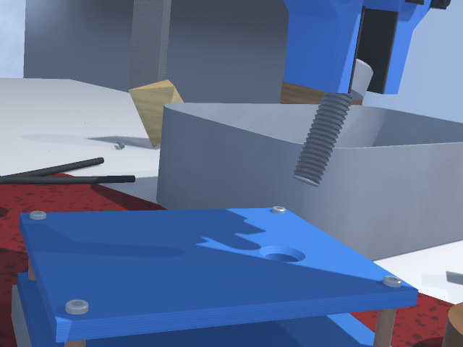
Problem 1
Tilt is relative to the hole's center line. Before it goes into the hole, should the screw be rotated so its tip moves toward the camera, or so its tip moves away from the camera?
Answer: It should be rotated so its tip moves away from the camera.
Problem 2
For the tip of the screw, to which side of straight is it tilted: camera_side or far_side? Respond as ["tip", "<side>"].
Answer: ["tip", "camera_side"]
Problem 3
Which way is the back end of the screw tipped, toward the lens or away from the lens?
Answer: Away from the lens
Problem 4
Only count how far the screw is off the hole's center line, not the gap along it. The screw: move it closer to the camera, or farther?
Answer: Closer
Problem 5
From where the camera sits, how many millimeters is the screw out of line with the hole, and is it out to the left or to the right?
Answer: 4.2 mm, to the right
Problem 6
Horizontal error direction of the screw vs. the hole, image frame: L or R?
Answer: R
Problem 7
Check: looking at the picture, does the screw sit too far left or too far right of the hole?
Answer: Too far right
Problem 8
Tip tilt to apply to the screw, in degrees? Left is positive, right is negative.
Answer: -14°
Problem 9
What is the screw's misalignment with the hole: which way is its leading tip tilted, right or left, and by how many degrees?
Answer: Left, 14 degrees
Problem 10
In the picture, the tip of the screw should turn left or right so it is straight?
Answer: right
